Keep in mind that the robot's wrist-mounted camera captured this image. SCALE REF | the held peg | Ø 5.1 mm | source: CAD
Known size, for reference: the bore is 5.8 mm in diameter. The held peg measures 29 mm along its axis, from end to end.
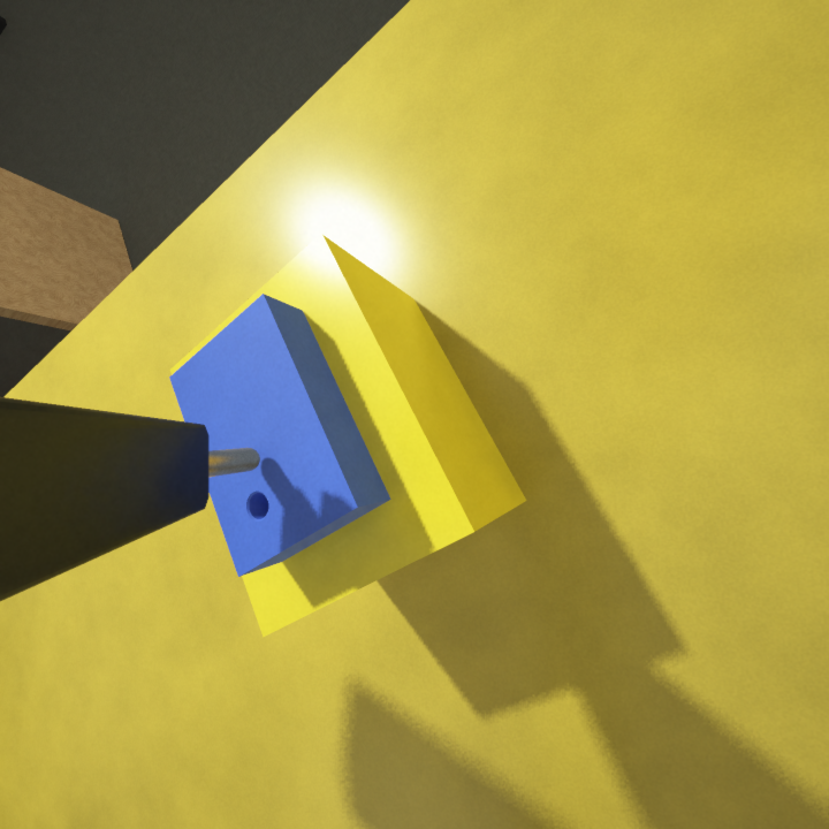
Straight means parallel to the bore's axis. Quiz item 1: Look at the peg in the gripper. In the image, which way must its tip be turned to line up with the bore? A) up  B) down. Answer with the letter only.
B
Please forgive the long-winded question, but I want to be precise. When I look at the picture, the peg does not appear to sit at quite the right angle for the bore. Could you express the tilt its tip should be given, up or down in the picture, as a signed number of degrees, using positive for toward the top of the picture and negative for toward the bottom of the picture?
-3°
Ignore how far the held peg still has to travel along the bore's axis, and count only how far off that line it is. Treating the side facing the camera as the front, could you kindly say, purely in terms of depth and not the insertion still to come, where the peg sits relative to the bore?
In front of it
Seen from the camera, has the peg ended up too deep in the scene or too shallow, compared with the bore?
Too shallow
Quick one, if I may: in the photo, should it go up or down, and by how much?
Down, 10.3 mm
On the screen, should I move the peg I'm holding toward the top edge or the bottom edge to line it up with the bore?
bottom
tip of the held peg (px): (256, 458)
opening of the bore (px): (257, 506)
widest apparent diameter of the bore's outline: 27 px
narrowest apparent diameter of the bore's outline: 20 px
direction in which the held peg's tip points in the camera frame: [0.47, 0.00, 0.88]
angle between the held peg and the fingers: 0 degrees
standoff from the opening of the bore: 0.0016 m
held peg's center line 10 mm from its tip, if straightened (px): (218, 459)
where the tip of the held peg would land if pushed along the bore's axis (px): (261, 458)
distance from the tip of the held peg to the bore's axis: 0.0106 m
